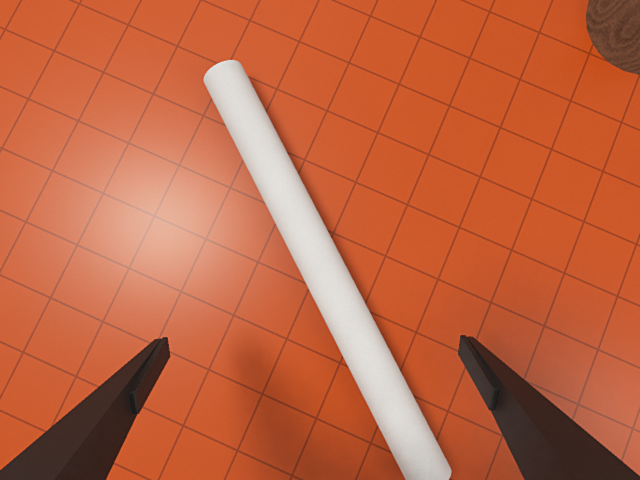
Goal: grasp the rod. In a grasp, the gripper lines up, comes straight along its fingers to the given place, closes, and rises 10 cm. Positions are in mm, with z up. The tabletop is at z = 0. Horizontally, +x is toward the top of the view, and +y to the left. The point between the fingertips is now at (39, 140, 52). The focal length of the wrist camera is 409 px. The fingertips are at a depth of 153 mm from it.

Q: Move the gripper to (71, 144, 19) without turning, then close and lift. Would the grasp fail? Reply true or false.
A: true

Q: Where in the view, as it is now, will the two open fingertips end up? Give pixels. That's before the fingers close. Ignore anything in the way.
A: (188, 263) and (422, 262)

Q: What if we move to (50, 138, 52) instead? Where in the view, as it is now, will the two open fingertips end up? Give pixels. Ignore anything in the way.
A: (176, 317) and (463, 315)

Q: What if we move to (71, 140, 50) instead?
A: (174, 261) and (454, 259)

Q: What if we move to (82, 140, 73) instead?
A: (151, 223) and (476, 222)

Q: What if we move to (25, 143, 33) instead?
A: (179, 372) and (437, 370)

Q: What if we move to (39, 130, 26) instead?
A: (215, 336) and (461, 334)

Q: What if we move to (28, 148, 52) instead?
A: (146, 377) and (438, 375)

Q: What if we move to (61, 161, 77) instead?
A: (78, 286) and (419, 284)
